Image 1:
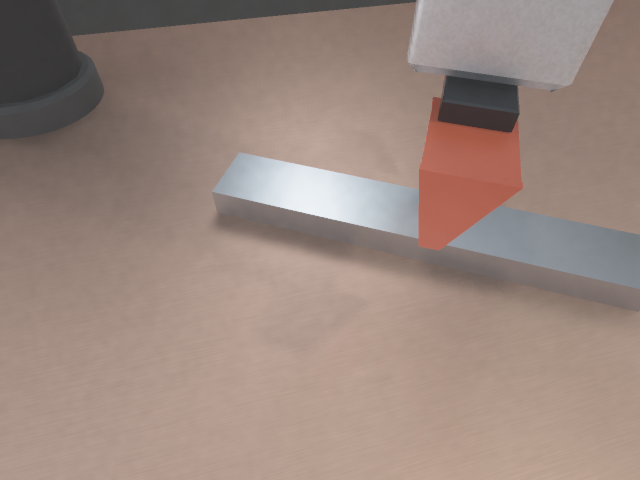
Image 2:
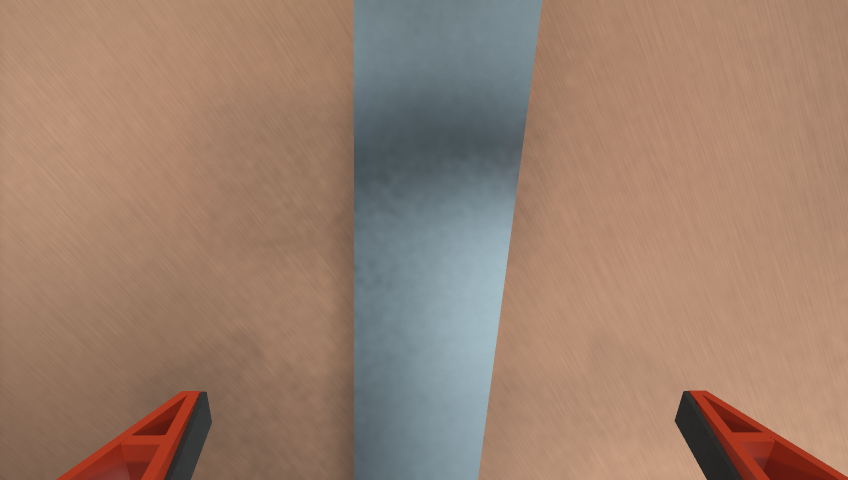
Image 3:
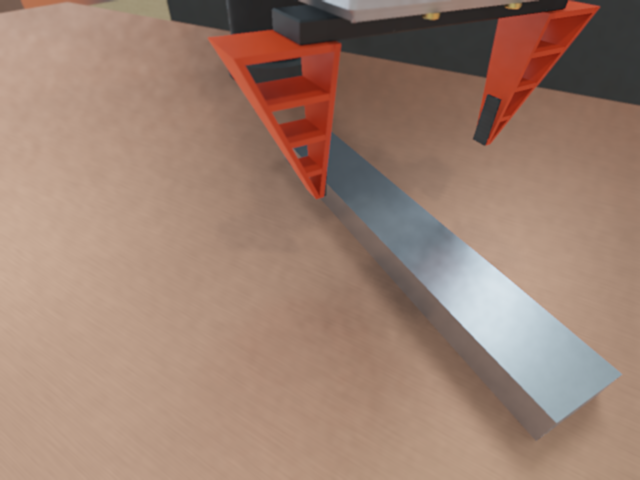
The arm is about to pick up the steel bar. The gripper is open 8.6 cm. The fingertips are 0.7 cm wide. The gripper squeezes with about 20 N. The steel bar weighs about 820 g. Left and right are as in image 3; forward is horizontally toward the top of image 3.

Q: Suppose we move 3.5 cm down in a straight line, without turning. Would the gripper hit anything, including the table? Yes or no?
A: No
